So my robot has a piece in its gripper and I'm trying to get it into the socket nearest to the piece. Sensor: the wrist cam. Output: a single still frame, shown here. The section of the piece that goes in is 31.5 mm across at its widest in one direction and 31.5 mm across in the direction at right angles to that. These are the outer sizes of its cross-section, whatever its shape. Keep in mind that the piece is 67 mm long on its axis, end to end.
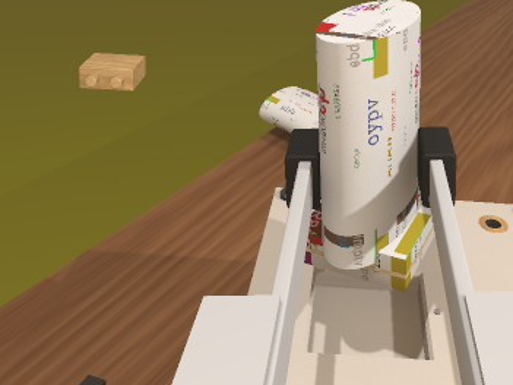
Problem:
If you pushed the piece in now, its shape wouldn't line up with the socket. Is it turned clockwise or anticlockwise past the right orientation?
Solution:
It's turned clockwise past it.
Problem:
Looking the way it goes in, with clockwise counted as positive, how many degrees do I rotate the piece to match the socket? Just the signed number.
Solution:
-24.0
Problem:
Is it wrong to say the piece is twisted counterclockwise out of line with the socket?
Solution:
Yes
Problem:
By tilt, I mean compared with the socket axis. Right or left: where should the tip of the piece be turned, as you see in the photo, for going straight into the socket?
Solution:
left
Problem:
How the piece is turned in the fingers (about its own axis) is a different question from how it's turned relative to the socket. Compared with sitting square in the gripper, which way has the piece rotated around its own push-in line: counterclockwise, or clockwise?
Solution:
It has rotated clockwise, by 24.0 degrees.
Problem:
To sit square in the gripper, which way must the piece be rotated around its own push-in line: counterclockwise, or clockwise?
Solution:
It must be rotated counterclockwise, by 24.0 degrees.
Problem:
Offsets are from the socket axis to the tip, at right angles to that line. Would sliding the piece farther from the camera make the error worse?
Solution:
Yes
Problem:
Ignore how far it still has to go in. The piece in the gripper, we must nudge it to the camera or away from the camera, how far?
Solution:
To the camera, 3.3 mm.
